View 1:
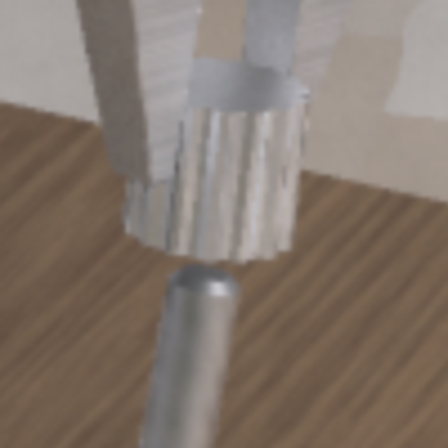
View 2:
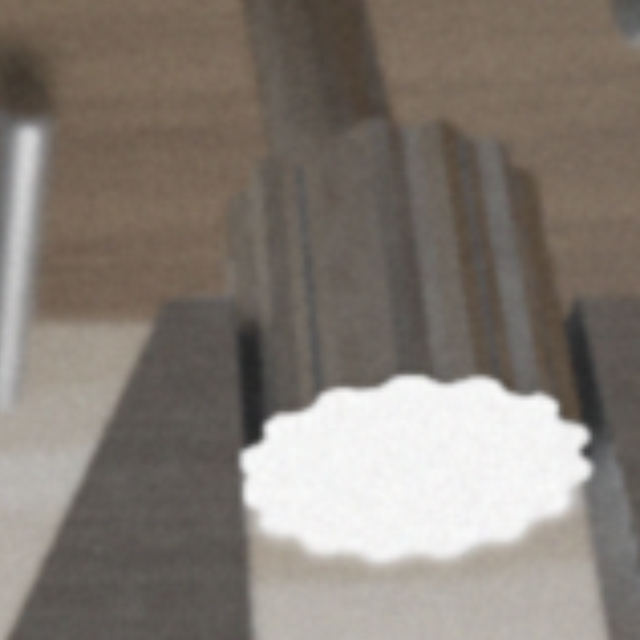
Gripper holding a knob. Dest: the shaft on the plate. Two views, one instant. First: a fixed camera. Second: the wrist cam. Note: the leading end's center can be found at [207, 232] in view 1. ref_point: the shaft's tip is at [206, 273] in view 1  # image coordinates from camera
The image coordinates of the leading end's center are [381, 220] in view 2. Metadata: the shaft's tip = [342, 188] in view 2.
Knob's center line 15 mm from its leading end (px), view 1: [223, 95]
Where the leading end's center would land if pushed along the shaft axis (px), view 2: [369, 168]
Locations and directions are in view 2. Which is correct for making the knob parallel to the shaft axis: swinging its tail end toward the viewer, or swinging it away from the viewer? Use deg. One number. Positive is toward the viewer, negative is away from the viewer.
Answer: -1
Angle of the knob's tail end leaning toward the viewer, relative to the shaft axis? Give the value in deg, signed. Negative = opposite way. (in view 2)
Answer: 1
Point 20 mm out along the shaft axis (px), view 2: [407, 494]
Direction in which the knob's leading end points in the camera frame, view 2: [0.00, -0.77, 0.64]
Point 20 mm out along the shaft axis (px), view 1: [238, 88]
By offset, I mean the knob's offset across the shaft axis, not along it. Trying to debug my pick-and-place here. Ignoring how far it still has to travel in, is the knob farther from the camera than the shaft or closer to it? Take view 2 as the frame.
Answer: Closer
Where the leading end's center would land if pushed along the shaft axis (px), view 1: [201, 266]
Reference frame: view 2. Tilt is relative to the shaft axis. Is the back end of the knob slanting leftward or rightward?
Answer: It slants leftward.
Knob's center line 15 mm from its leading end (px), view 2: [409, 454]
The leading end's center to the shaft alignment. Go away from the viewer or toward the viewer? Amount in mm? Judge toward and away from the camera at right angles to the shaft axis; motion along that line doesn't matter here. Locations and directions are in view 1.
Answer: Toward, 2.1 mm
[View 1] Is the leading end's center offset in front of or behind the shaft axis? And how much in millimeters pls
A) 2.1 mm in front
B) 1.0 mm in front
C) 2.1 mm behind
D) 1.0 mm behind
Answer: C
